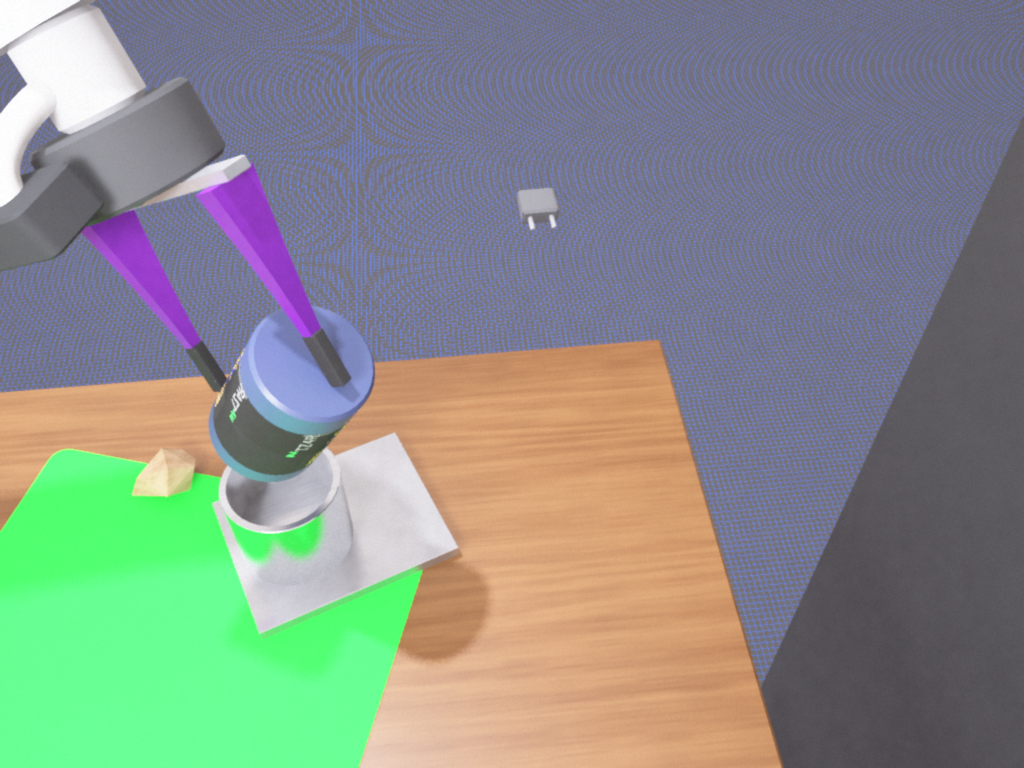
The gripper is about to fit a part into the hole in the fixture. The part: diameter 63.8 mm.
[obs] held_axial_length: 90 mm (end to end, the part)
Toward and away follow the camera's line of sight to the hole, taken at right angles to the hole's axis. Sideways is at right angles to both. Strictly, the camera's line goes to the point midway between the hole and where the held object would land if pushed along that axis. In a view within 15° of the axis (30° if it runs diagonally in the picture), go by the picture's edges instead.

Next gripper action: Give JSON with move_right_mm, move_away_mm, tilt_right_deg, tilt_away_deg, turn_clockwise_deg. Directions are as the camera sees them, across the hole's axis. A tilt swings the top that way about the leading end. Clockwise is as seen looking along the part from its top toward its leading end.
{"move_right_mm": -1.3, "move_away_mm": 6.7, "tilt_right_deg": -21, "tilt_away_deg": 24, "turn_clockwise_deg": 0}
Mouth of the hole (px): (279, 481)
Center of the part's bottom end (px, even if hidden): (265, 429)
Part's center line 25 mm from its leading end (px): (277, 412)
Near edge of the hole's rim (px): (292, 522)
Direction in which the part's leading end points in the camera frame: [-0.46, 0.41, 0.79]
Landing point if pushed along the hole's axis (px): (284, 488)
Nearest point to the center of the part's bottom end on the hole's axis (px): (260, 421)
